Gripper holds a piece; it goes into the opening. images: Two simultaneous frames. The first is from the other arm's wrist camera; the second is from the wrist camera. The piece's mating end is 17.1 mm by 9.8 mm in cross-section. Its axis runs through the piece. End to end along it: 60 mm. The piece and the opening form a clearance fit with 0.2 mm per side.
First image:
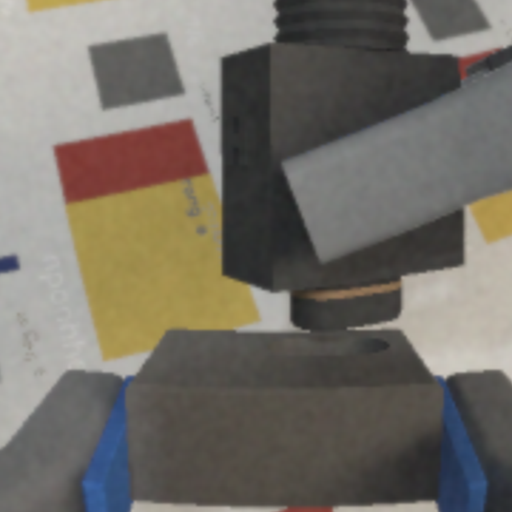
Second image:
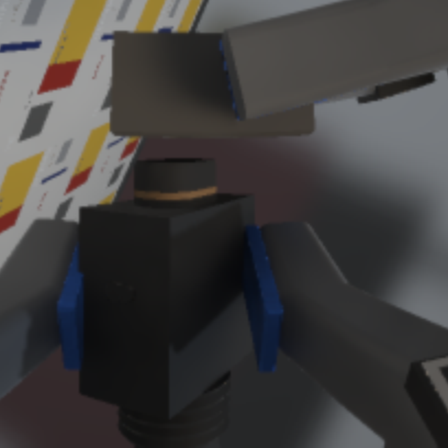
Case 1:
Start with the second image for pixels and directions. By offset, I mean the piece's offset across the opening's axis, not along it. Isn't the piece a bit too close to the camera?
Yes
